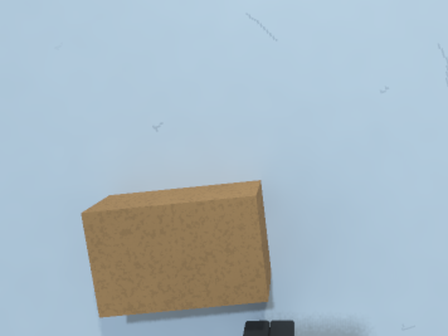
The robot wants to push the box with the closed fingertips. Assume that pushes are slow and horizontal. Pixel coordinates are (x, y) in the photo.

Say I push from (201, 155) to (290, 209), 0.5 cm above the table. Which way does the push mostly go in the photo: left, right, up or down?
right

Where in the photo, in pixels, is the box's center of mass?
(184, 245)

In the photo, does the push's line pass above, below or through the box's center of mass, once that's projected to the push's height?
Above it

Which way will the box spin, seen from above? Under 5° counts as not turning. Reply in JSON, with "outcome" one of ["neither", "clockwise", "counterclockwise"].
{"outcome": "clockwise"}
